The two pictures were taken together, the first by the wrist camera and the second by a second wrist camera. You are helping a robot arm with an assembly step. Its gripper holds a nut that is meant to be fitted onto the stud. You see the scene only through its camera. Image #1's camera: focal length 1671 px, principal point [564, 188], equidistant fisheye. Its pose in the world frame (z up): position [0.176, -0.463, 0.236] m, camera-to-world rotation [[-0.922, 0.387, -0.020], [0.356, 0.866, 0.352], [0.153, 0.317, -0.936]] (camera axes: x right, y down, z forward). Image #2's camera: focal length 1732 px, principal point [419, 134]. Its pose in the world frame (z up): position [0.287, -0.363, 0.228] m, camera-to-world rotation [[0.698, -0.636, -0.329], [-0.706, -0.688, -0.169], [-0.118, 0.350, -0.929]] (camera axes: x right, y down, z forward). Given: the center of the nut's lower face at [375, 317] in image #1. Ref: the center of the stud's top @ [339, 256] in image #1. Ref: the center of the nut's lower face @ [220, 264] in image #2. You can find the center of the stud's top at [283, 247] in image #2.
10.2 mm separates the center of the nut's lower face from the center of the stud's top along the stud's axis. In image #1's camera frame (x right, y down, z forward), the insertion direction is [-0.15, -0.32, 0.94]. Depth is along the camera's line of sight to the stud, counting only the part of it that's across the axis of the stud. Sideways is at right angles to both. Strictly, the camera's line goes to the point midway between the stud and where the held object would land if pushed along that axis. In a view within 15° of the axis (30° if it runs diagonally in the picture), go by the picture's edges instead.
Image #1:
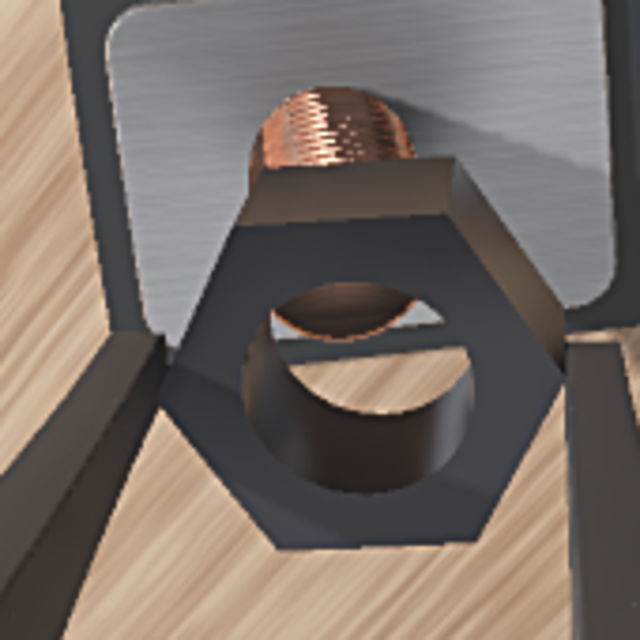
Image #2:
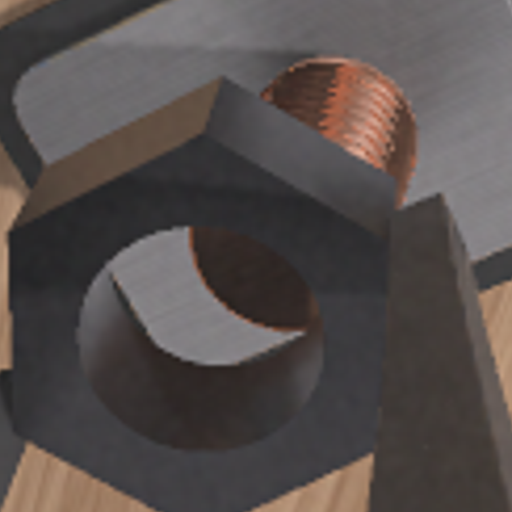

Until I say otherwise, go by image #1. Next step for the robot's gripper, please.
Swing the nut's rear end 8 degrees to the right, pivoting on its leading end. Shift the nut 0.0035 m to the left and 0.0042 m nearer to the camera. Then guide it straight on.
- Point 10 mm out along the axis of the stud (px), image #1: [341, 287]
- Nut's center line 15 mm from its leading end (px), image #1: [362, 370]
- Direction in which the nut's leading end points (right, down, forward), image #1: [-0.01, -0.31, 0.95]
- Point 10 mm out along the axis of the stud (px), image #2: [266, 283]
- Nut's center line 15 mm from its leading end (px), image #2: [207, 319]
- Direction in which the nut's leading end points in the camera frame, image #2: [-0.01, -0.31, 0.95]
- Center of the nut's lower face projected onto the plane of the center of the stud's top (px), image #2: [240, 228]
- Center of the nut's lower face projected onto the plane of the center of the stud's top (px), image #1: [371, 285]
